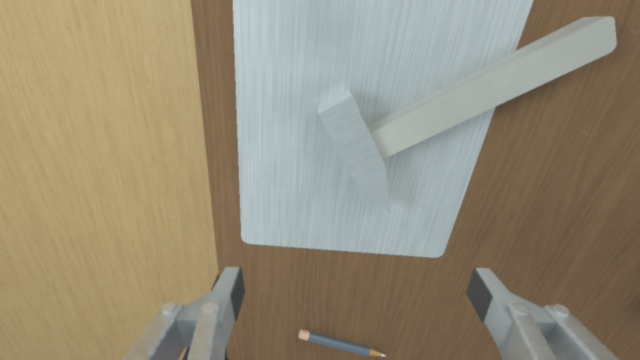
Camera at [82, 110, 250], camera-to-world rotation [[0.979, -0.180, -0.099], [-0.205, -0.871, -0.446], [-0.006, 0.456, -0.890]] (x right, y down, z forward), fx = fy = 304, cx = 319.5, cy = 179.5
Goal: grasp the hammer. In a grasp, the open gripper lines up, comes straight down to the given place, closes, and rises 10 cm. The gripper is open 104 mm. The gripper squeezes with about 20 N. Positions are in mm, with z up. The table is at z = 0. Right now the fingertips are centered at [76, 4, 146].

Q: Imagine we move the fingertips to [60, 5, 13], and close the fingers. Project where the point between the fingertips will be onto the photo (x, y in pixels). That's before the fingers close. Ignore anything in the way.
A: [321, 165]

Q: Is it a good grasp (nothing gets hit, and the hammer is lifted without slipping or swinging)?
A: No.
